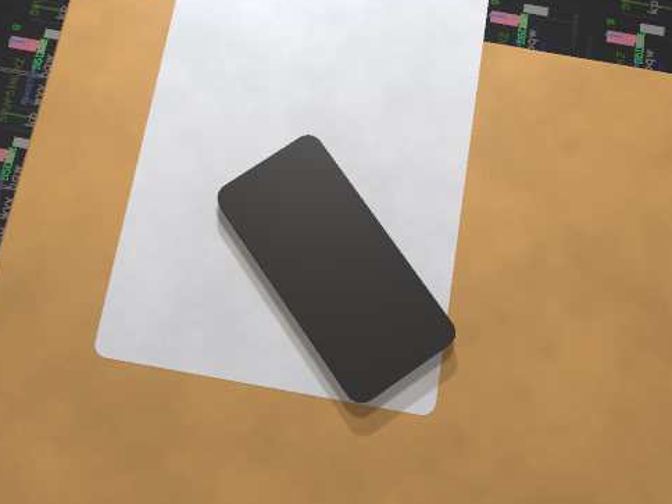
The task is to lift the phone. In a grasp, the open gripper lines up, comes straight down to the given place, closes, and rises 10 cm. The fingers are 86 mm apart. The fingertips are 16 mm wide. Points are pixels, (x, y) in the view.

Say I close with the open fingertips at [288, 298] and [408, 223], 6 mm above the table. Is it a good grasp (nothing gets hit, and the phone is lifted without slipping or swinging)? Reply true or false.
false
